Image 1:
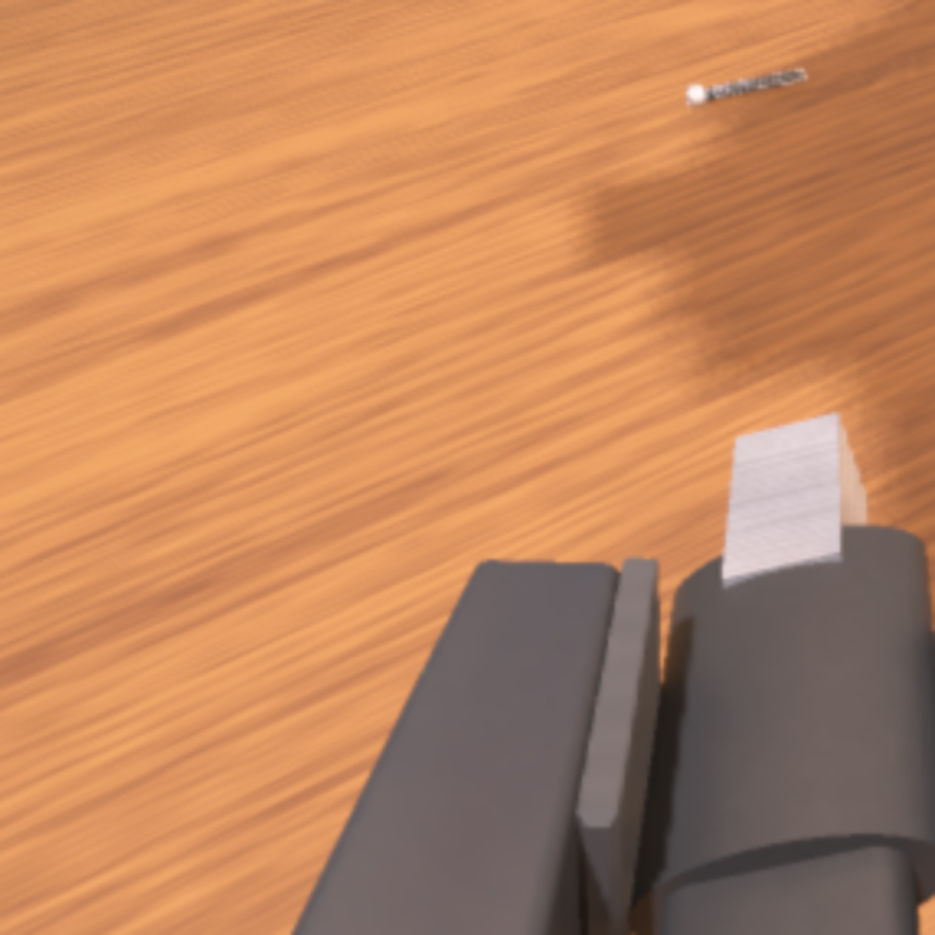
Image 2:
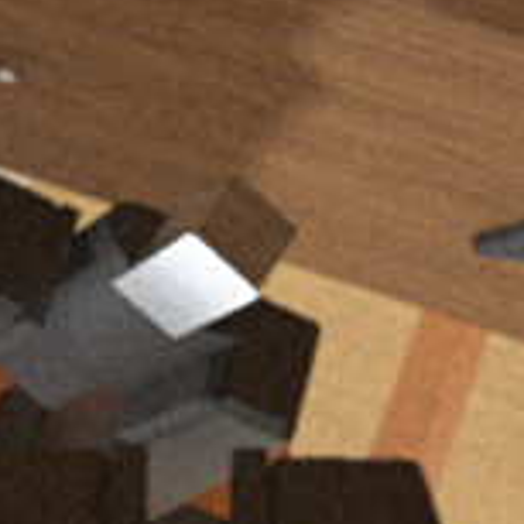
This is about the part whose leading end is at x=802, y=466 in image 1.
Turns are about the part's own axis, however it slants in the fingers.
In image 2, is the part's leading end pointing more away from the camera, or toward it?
toward
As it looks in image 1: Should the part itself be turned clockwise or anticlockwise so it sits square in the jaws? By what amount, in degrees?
18 degrees clockwise
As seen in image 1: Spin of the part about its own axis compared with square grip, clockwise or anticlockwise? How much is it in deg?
18 degrees anticlockwise
